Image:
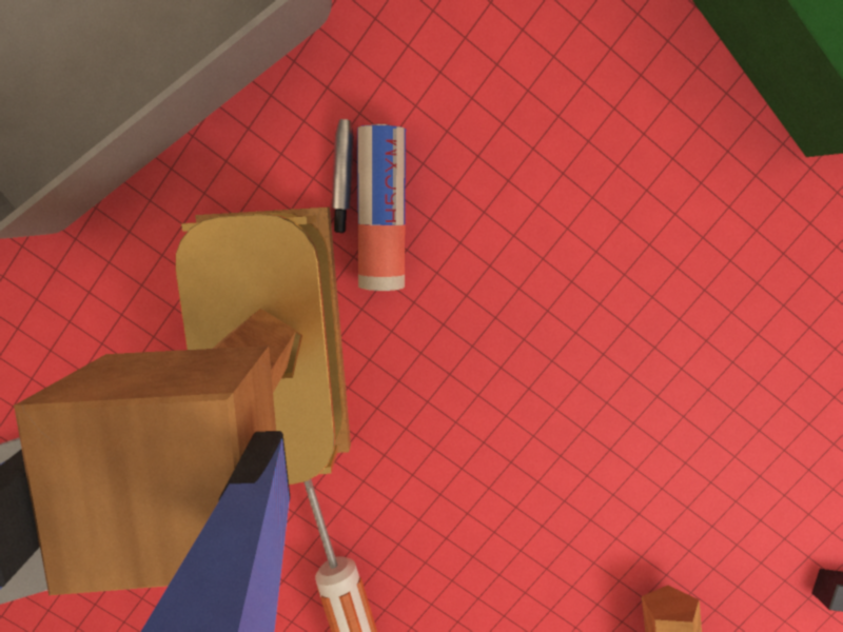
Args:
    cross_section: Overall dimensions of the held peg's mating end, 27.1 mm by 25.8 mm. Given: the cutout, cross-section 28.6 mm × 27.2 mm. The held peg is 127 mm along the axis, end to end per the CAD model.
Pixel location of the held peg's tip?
[263, 342]
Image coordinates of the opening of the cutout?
[266, 349]
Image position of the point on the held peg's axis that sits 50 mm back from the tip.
[233, 379]
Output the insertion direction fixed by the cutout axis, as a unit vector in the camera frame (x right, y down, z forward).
[-0.01, -0.20, 0.98]
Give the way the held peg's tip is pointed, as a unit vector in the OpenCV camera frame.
[-0.08, -0.19, 0.98]
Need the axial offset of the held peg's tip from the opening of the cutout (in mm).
1.0 mm
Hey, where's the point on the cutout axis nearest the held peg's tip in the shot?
[266, 349]
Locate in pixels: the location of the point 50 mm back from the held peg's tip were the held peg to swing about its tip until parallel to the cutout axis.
[224, 380]
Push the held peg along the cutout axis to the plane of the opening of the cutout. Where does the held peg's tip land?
[264, 341]
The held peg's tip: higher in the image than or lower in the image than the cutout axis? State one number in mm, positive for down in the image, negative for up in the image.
-3.1
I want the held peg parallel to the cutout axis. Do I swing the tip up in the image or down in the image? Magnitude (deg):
0°
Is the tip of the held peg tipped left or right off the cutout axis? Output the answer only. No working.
Left
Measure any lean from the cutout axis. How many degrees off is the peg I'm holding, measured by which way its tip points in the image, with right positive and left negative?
-4°
